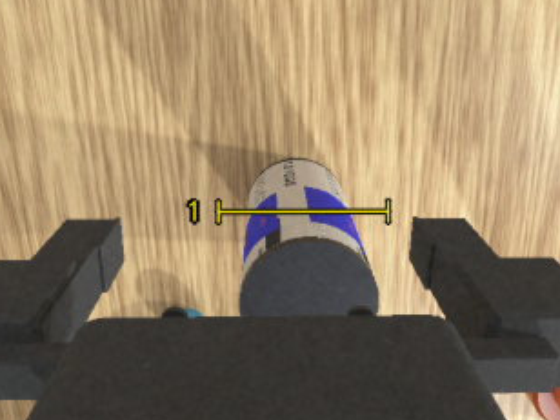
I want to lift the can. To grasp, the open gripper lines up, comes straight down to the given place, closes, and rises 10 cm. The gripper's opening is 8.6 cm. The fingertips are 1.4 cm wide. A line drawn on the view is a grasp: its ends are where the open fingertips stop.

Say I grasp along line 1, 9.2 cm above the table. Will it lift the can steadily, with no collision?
No
